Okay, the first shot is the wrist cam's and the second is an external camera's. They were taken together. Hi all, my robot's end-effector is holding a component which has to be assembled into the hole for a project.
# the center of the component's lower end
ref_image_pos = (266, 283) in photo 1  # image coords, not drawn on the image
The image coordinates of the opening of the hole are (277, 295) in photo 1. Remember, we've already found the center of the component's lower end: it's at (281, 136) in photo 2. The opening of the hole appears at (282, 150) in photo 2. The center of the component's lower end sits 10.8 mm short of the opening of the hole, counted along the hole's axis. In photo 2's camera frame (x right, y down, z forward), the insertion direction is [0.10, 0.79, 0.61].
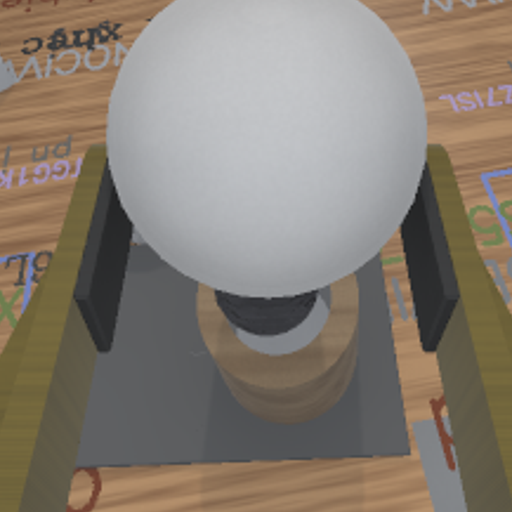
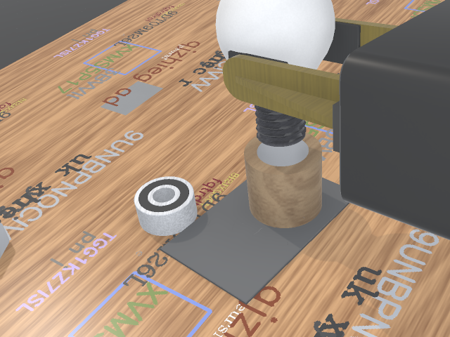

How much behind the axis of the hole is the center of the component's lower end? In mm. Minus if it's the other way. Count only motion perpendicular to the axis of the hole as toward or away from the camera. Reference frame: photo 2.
-1.9
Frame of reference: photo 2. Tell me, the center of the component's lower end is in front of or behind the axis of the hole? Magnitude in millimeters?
in front, 1.9 mm
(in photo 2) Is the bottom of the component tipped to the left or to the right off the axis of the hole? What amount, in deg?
right, 0.3 deg
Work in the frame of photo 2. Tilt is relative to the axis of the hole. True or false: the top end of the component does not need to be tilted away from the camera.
True
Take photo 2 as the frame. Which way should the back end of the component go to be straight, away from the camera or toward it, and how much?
Toward the camera, 7.4 degrees.
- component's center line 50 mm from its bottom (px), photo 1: (266, 155)
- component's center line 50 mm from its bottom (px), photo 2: (275, 42)
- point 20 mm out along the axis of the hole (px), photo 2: (281, 119)
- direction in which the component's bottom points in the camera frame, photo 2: [0.10, 0.86, 0.50]
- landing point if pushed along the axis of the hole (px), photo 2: (282, 152)
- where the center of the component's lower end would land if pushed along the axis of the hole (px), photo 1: (270, 299)
